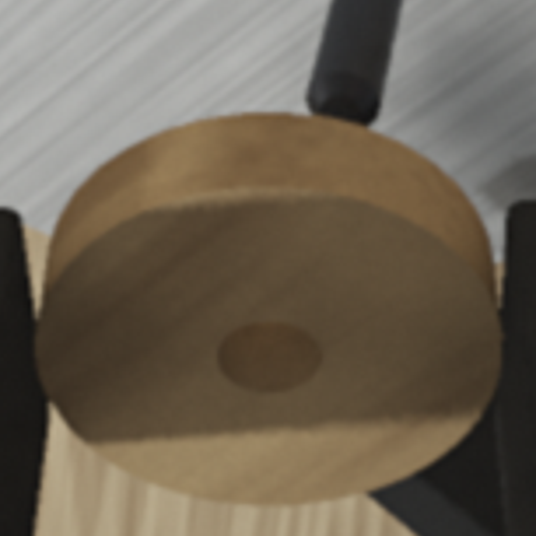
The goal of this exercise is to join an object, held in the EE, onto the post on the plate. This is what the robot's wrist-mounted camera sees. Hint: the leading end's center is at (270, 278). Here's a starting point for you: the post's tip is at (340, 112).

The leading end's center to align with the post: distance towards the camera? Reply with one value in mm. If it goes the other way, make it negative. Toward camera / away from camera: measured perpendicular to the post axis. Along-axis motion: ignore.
3.7

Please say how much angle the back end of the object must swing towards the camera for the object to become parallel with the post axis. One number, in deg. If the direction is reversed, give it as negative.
0.6

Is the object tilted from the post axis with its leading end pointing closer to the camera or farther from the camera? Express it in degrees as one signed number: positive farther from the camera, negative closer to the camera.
-0.6

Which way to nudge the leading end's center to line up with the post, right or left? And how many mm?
Right, 2.3 mm

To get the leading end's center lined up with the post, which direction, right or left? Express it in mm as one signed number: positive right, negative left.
2.3

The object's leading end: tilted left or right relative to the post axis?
Left

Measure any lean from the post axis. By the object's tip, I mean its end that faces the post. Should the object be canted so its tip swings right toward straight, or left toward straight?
Right

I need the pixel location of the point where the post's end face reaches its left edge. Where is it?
(319, 107)

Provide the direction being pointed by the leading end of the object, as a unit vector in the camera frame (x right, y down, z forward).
[-0.01, -0.60, 0.80]

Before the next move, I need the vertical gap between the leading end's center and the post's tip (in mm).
17.2 mm

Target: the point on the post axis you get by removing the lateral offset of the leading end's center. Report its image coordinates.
(307, 251)

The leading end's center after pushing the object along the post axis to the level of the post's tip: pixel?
(306, 139)

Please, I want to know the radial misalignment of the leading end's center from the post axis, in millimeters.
4.4 mm
